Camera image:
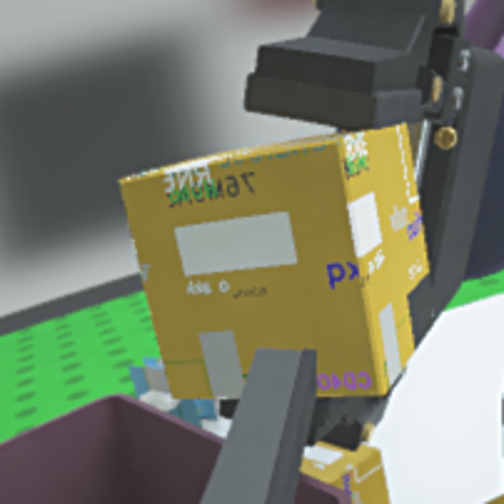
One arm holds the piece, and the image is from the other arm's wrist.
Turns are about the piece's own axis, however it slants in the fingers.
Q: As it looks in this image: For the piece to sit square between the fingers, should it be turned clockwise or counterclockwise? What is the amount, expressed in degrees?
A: clockwise, 19°

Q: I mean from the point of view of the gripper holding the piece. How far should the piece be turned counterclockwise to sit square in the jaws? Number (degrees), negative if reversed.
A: 19

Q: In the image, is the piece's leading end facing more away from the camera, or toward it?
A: toward

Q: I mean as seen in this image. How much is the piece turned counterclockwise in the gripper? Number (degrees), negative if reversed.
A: 19

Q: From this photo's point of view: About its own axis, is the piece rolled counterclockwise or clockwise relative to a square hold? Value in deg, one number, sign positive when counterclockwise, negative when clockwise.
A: 19
